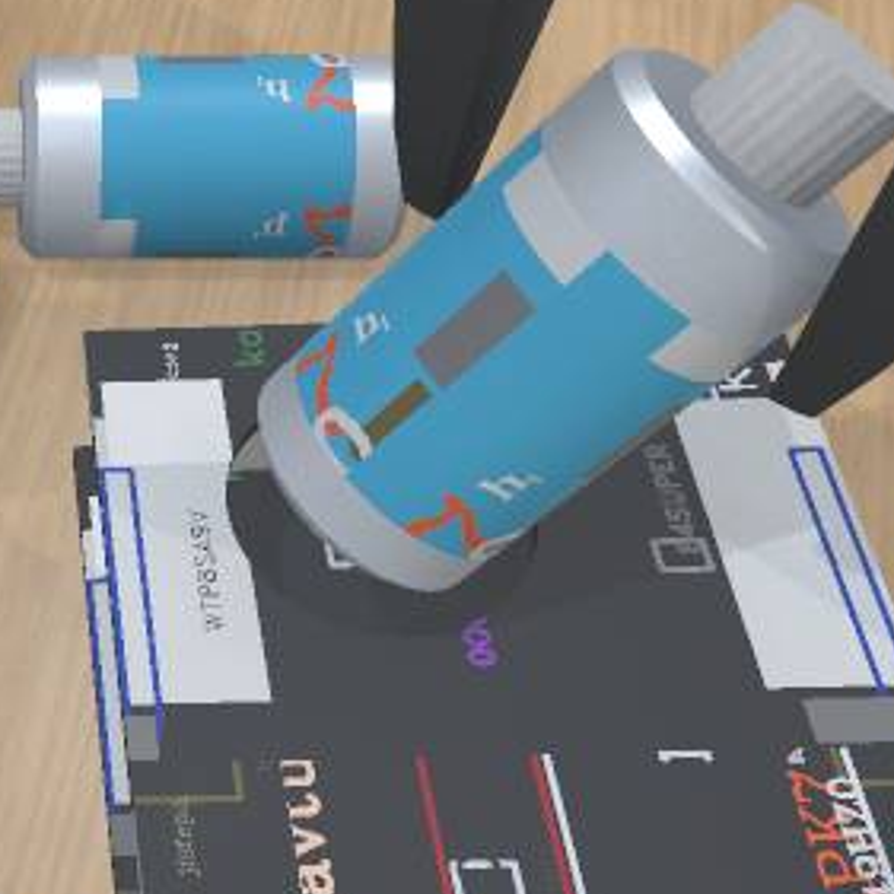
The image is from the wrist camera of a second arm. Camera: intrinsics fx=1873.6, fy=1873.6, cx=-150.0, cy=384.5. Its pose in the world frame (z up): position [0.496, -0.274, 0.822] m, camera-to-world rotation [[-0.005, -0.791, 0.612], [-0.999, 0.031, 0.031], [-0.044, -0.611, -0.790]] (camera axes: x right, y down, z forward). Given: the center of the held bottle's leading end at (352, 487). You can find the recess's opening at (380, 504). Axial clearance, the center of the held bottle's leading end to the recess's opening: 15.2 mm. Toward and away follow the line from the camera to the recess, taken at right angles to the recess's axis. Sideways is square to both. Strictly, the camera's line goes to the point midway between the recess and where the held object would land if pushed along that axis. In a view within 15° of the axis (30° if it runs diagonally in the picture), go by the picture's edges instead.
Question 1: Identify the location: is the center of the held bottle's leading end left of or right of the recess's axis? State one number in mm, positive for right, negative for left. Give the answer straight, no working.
-3.5

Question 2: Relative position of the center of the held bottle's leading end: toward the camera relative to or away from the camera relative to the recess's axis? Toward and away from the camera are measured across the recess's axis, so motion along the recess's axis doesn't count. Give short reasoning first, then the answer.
Bottom at (352, 487), recess at (380, 504)
Gap along the axis ≈ 15.2 mm
Pushed straight in, it lands at (331, 558)
Its miss has a component of 66.7 px toward the camera
Scale that way ≈ 6.74 px/mm
Offset = 66.7 / 6.74 = 9.9 mm
=> toward

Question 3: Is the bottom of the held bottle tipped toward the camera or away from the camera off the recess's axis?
toward

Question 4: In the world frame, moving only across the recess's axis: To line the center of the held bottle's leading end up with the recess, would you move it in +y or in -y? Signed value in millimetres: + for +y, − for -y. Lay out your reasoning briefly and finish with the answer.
Move right ≈ 3.5 mm, along [-0.39, -0.92, 0.00]
Move away from the camera ≈ 9.9 mm, along [0.92, -0.39, 0.00]
y: 3.5 × -0.92 + 9.9 × -0.39 = -7.1 mm
=> -7.1

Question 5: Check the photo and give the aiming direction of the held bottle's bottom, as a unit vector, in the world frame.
[-0.11, 0.56, -0.82]

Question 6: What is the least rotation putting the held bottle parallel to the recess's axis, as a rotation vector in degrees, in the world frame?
[-34, -7, 0]

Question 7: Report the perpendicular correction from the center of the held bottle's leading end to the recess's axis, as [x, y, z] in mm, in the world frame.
[7.7, -7.2, 0.0]

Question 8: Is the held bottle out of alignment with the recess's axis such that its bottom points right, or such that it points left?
left

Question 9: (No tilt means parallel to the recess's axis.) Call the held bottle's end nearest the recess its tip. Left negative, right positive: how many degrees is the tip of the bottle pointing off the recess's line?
-28°

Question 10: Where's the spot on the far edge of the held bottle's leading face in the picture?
(355, 418)

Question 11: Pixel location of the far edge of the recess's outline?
(414, 391)

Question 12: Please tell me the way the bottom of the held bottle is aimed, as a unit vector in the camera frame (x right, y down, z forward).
[-0.52, 0.61, 0.60]
